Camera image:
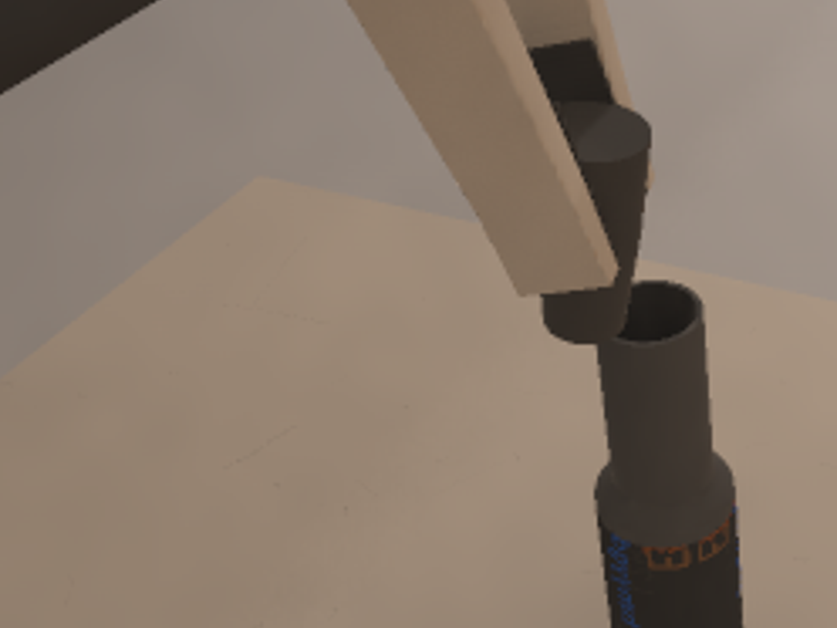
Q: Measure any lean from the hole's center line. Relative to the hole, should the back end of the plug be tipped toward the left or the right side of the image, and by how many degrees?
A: Toward the left side, 8 degrees
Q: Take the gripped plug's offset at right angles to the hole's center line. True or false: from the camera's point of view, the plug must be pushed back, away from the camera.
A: True
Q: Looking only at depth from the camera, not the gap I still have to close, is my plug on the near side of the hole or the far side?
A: It's on the near side.
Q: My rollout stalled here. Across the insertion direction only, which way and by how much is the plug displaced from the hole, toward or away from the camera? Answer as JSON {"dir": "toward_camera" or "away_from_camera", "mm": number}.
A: {"dir": "toward_camera", "mm": 15.4}
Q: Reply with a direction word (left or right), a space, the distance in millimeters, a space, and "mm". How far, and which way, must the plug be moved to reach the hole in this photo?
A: right 13.8 mm
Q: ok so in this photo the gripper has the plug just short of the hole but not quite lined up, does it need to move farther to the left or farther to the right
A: farther to the right
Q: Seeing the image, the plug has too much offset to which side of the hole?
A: The left
